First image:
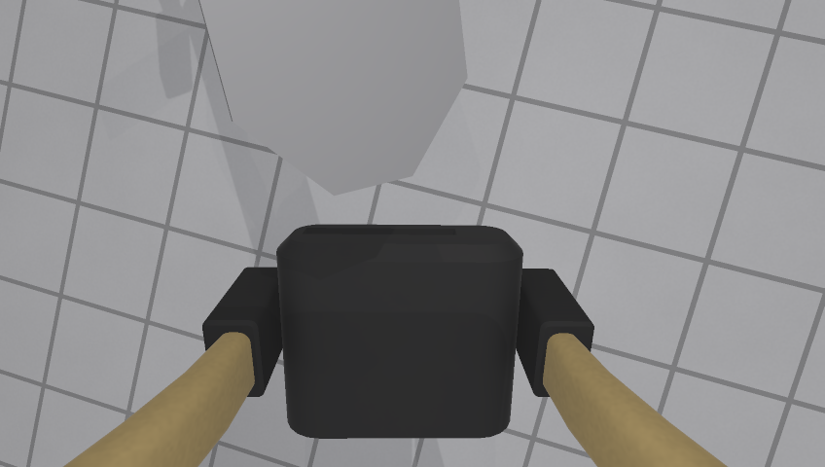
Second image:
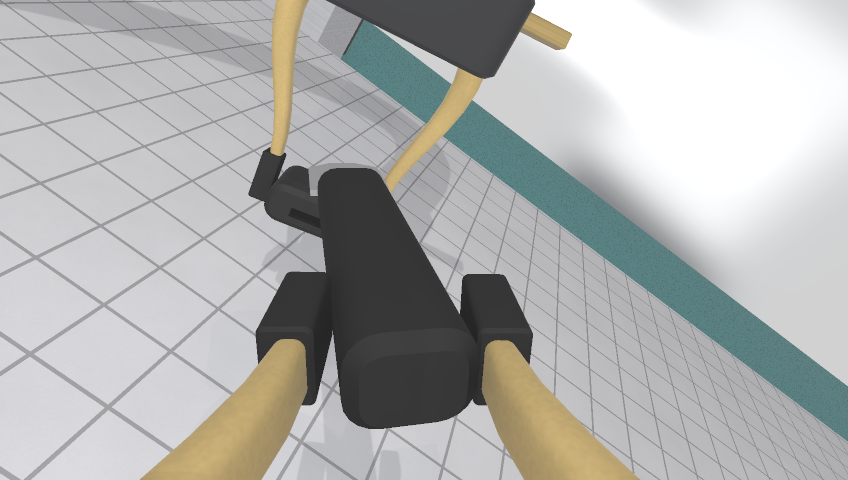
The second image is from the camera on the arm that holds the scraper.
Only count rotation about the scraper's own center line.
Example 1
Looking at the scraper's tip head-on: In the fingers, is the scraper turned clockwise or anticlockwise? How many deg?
1° anticlockwise
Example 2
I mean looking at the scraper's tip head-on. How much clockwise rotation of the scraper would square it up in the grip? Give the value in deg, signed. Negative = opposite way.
+1
